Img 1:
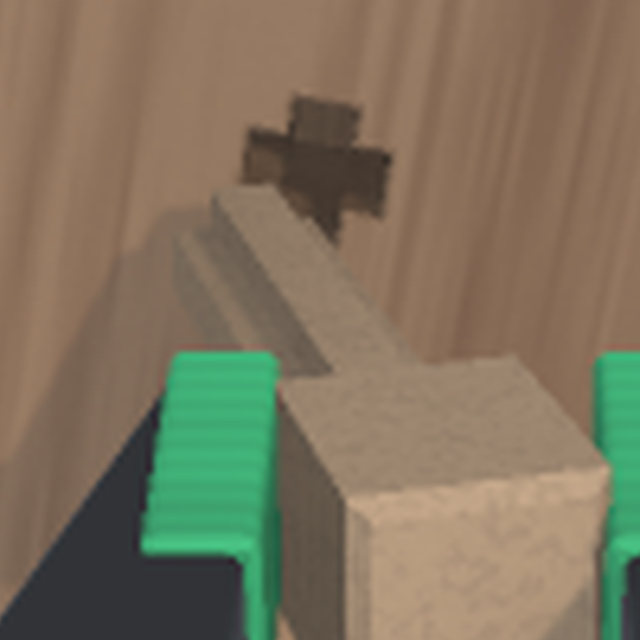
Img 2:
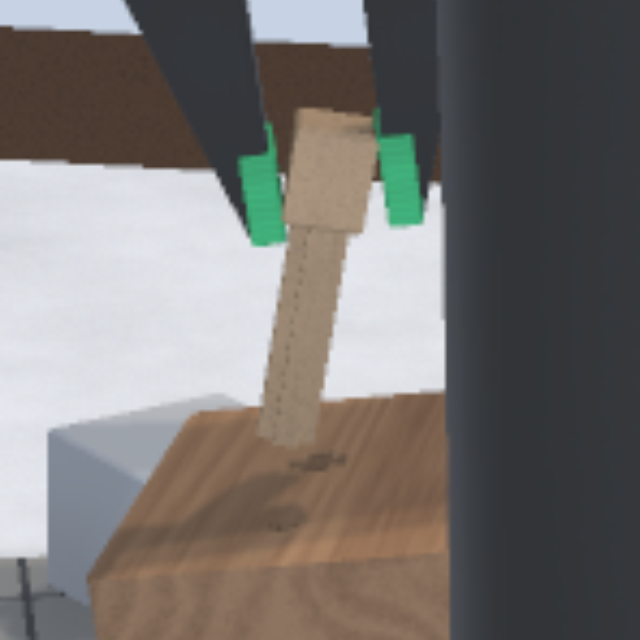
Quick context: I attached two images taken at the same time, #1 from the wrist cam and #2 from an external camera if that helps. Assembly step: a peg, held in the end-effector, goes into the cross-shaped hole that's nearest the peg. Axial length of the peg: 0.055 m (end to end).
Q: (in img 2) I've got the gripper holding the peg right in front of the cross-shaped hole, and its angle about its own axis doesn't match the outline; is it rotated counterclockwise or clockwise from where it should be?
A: It's rotated 11° counterclockwise from where it should be.
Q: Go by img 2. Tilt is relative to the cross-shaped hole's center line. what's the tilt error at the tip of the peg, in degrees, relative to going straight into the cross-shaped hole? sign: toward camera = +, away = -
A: -3°
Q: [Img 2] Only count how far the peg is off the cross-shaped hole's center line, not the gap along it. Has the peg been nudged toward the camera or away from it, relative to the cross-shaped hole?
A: Toward it
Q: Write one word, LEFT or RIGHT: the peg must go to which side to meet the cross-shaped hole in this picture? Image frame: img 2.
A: RIGHT
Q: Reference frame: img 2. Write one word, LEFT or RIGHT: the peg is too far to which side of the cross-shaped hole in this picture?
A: LEFT
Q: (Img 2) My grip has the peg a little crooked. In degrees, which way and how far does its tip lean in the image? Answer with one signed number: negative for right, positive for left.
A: 17°
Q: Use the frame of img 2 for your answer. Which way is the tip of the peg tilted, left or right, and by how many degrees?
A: Left, 17 degrees
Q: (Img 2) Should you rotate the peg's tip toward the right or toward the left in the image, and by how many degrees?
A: Toward the right, 17°
